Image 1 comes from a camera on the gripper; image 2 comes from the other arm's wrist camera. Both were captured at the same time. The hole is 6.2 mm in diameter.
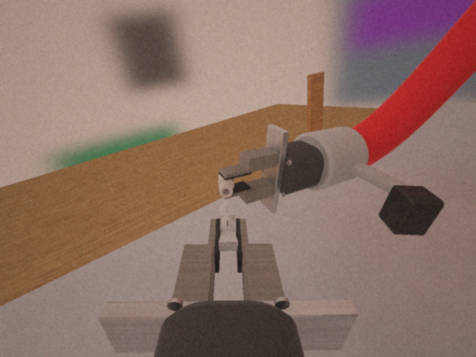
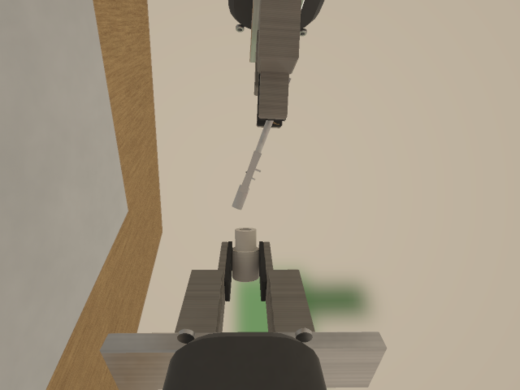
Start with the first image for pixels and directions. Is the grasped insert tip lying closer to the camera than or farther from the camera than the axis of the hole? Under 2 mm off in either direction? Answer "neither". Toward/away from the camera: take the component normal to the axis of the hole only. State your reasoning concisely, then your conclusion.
The first image: leading end at [226, 204], hole at [226, 192]
The second image: leading end at [236, 208], hole at [245, 229]
Let g be the gap along the axis, d the offset away from the first image's camera, and s the offset to the right in the first image
s ≈ 0.3 mm
In the first image it looks 10.1 mm out along the axis: 0.57 g + 0.82 d = 10.1
In the second image it looks 10.9 mm out along the axis: 0.98 g - 0.18 s = 10.9
Solving: g = 11.2 mm, d = 4.5 mm
Answer: Farther

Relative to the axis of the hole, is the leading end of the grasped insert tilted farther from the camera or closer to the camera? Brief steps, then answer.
If it were straight, the grasped insert would be seen about 38° from end-on
It's seen about 17° from end-on
Its back end leans 38 - 17 = 21° closer to the camera, so its leading end points farther from the camera
Answer: Farther
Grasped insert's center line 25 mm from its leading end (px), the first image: [226, 215]
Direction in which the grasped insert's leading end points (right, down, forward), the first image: [-0.03, -0.17, 0.98]
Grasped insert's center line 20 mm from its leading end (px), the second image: [250, 171]
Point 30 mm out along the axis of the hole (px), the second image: [245, 171]
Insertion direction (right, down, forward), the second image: [0.00, 1.00, 0.03]
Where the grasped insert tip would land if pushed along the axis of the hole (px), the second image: [236, 229]
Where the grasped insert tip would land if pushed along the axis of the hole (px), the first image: [226, 196]

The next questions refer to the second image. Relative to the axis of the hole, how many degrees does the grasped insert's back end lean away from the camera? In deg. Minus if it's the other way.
-1

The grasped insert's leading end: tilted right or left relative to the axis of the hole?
Left

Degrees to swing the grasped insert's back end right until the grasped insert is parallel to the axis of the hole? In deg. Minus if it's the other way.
-21
